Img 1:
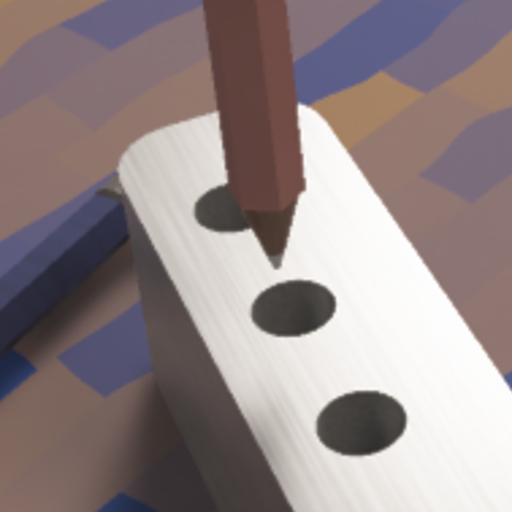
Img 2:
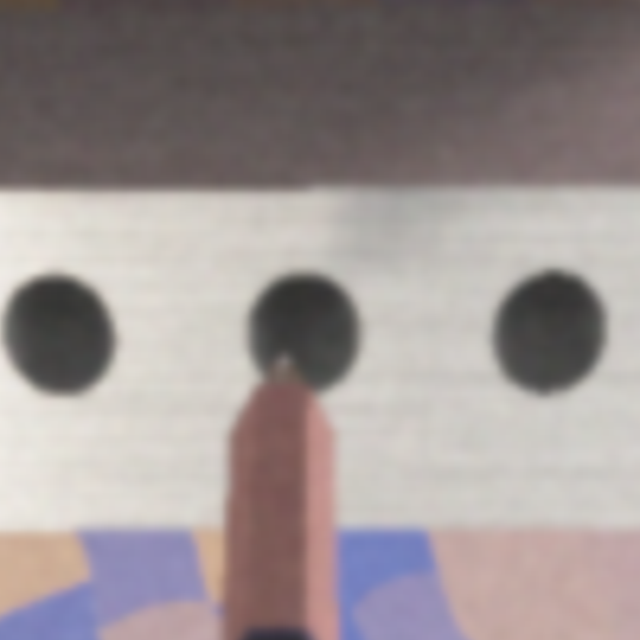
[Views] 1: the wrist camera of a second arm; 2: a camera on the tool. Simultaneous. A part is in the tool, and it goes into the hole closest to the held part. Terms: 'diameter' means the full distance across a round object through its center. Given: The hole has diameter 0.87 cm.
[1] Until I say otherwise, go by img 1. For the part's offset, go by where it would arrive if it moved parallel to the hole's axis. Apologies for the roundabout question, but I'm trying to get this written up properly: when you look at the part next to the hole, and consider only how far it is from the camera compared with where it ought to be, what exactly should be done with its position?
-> Move it farther from the camera
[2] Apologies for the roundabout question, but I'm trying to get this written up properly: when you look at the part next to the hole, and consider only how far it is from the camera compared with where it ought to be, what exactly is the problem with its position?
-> It's too close to the camera
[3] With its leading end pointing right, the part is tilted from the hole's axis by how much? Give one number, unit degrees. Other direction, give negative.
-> 0.0
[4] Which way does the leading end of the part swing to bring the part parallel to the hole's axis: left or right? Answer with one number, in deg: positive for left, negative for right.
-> 0.0
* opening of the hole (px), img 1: (293, 307)
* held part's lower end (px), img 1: (277, 267)
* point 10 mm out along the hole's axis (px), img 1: (284, 232)
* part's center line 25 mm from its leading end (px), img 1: (251, 61)
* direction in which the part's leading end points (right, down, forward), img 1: [-0.01, 0.83, 0.55]
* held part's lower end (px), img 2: (283, 361)
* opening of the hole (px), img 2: (304, 335)
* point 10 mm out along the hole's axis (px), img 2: (303, 404)
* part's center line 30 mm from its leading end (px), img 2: (279, 595)
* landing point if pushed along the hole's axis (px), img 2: (284, 311)
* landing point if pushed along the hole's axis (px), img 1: (283, 321)
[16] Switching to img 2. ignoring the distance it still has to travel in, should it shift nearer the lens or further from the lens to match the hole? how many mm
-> further from the lens, 2 mm
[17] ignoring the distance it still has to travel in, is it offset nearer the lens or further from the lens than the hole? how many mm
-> nearer the lens, 2 mm
